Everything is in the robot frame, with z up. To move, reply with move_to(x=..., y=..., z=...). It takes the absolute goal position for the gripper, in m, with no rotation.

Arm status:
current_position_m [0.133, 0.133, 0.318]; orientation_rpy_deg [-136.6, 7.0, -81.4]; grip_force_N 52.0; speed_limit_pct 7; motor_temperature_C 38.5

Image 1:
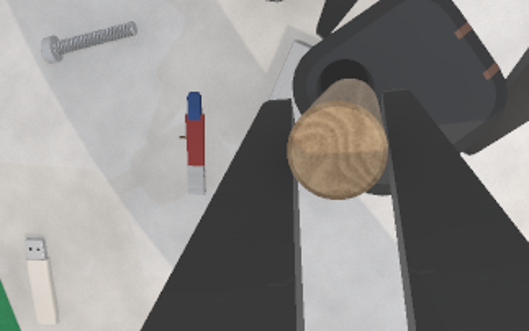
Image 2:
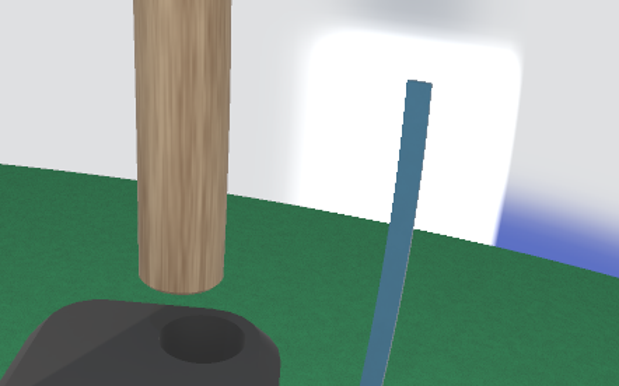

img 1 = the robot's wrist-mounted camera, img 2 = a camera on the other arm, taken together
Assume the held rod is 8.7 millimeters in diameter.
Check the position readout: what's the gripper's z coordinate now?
0.318 m
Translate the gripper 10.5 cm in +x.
move_to(x=0.238, y=0.133, z=0.318)
